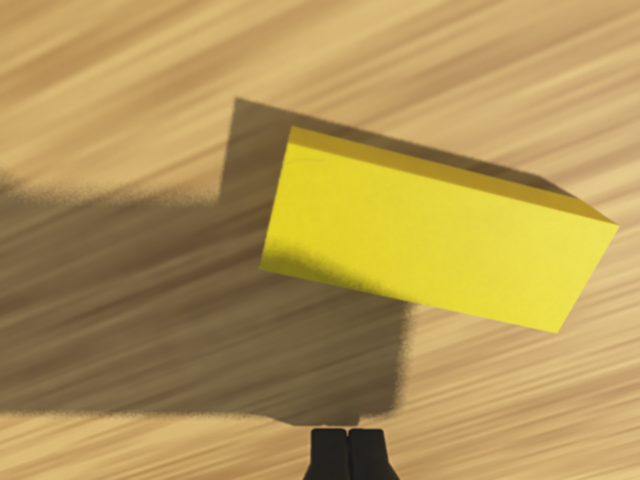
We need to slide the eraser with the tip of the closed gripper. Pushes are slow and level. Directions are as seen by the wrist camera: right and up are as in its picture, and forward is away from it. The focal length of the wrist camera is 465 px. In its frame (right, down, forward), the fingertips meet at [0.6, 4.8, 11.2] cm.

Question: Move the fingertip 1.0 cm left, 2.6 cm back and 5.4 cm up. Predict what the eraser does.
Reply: It slides, and turns clockwise by about 30° (seen from above).
